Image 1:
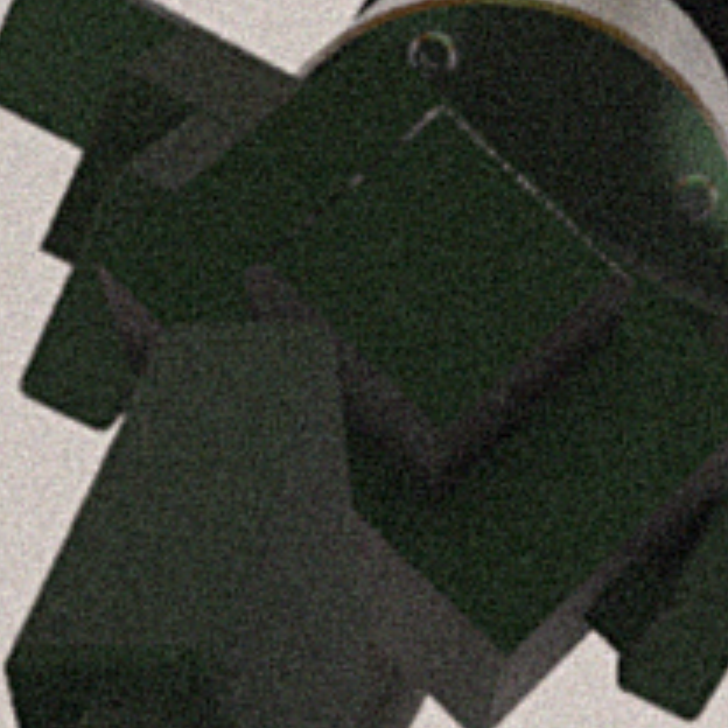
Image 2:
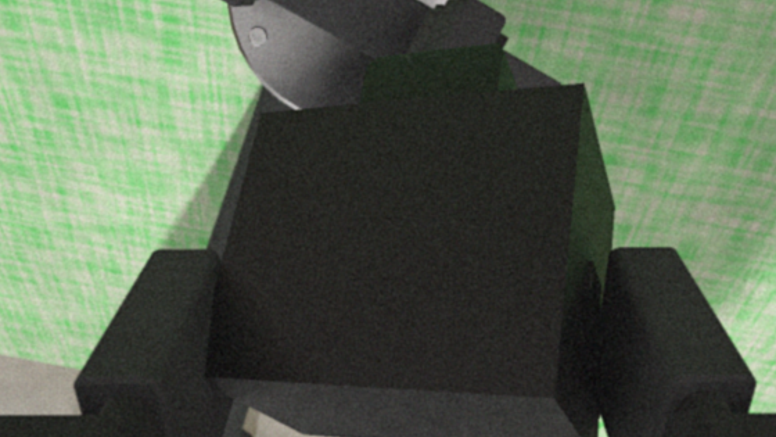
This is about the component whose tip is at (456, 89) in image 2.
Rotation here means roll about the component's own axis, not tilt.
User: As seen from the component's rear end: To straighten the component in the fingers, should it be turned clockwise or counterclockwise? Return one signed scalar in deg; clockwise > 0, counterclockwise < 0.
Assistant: +20

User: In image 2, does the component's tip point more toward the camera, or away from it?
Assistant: away
